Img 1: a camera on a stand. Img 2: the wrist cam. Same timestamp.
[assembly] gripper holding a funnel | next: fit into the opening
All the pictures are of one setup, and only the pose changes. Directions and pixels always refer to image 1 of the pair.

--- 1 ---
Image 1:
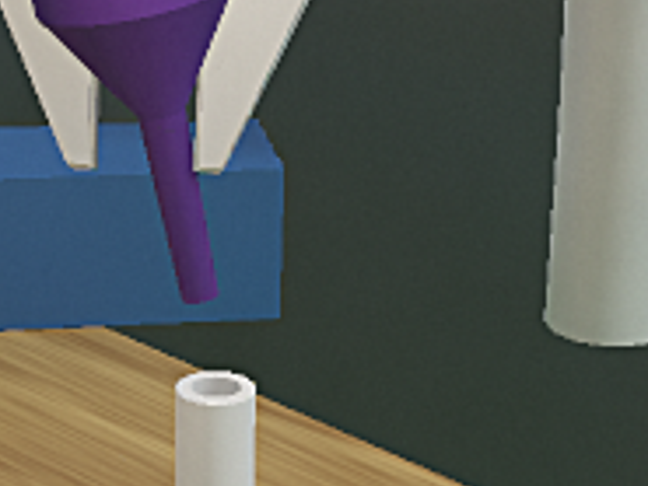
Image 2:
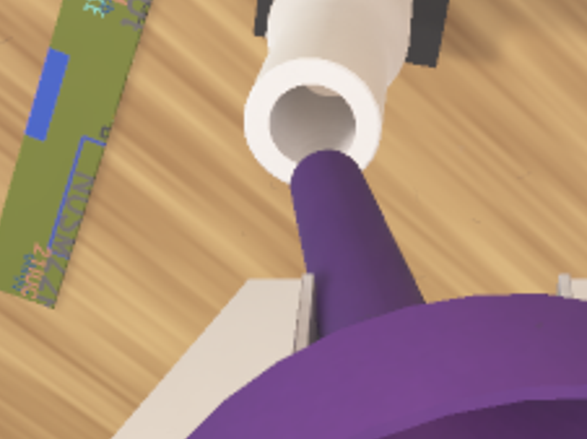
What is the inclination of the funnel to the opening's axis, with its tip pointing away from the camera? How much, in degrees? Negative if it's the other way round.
-1

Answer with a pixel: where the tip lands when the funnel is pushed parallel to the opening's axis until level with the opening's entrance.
[198, 387]

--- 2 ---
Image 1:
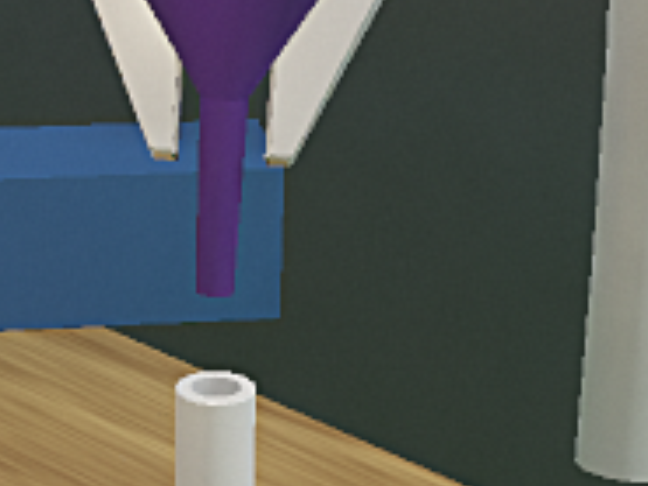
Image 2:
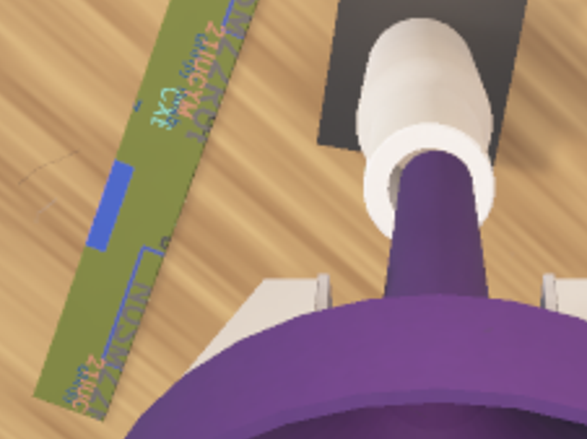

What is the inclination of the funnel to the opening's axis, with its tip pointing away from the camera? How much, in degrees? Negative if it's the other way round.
-8

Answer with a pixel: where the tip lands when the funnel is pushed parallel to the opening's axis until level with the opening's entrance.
[212, 399]

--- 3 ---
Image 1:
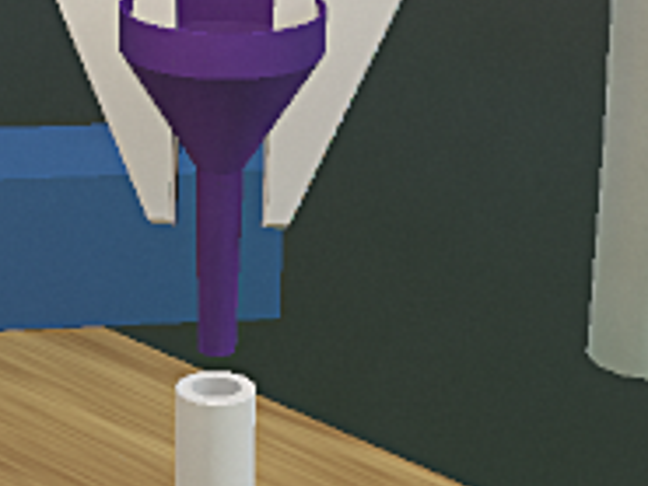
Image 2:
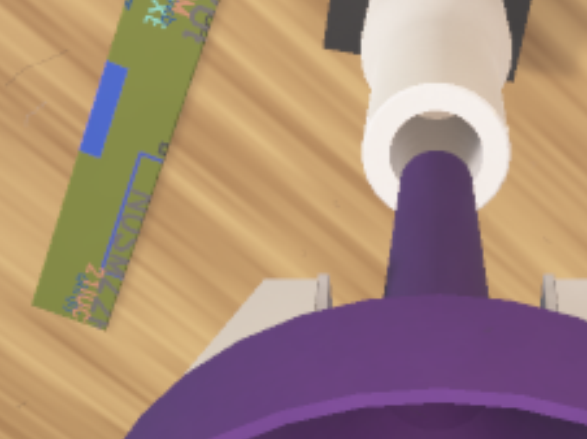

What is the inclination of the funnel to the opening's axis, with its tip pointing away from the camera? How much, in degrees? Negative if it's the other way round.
0

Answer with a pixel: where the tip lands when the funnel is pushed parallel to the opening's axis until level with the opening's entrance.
[215, 387]

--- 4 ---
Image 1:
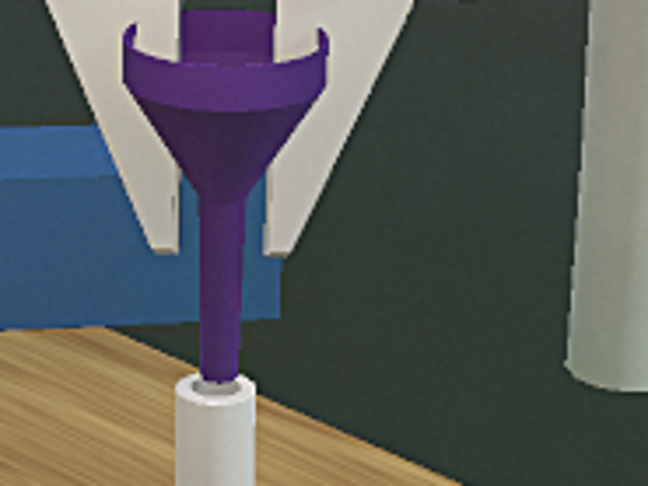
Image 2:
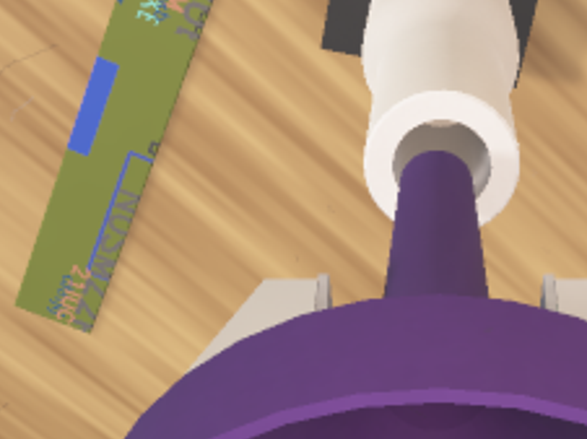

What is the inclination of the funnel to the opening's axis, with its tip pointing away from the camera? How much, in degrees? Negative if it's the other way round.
0

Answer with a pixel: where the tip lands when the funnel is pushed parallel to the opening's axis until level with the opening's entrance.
[218, 384]

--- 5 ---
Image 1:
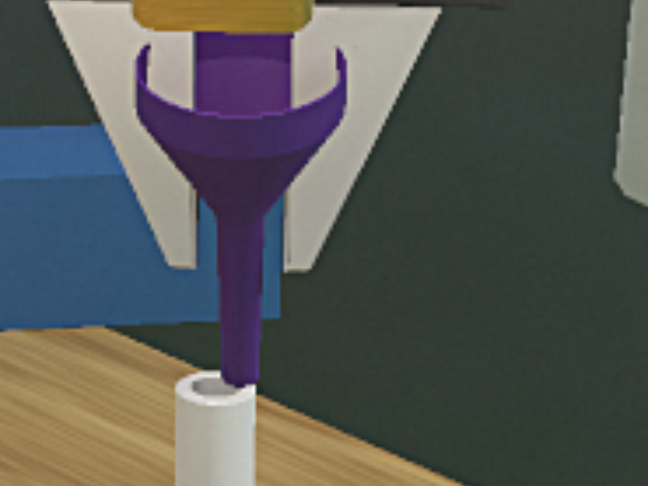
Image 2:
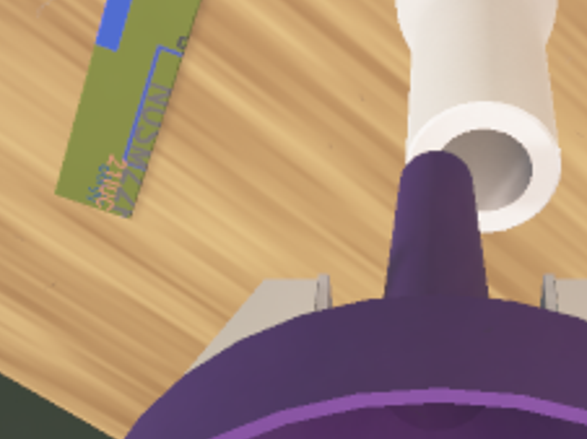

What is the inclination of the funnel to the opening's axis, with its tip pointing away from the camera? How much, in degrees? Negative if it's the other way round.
11

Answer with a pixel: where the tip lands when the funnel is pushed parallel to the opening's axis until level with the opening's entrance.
[239, 387]

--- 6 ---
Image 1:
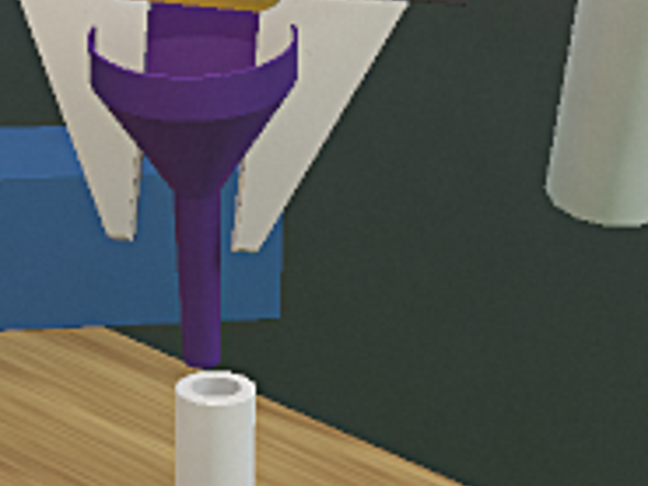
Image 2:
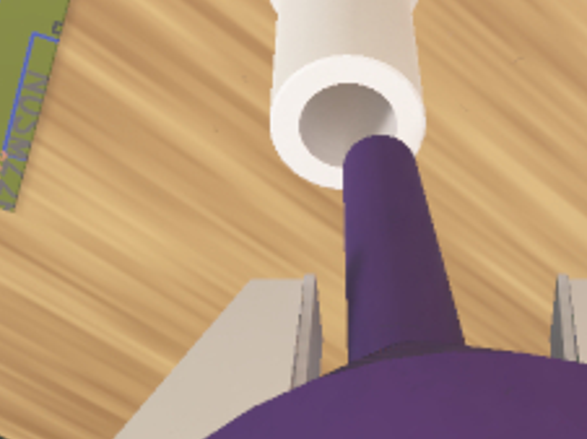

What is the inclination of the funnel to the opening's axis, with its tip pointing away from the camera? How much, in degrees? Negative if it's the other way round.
7

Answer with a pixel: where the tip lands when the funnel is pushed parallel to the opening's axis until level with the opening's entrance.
[201, 382]
